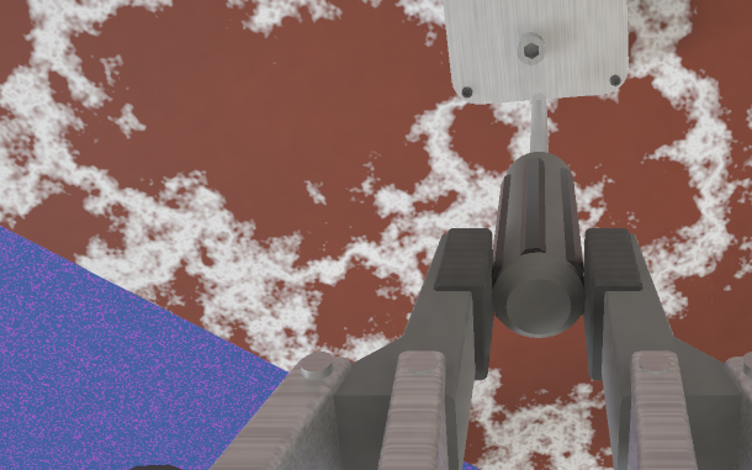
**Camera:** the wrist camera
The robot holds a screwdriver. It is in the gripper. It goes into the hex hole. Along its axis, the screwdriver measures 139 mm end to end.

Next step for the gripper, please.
Swing the screwdriver's back end 3.5° right, pivoting on its tip. Roll it 3.8° counterclockwise, as seen from its back end. Move the screwdriver 0.3 cm left and 1.8 cm up in the image. Then guide it straight in.

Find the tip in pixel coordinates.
[539, 99]

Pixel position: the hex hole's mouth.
[531, 50]

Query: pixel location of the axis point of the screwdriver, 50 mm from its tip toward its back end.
[539, 145]

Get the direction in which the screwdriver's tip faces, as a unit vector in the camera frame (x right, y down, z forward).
[0.00, -0.35, 0.93]

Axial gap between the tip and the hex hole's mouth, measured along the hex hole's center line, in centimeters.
Hard to tell when looking along the axis: about 0 to 2.1 cm. A look from the side would help.

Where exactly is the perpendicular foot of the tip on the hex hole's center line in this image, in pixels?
[532, 53]

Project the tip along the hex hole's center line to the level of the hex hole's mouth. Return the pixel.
[538, 96]
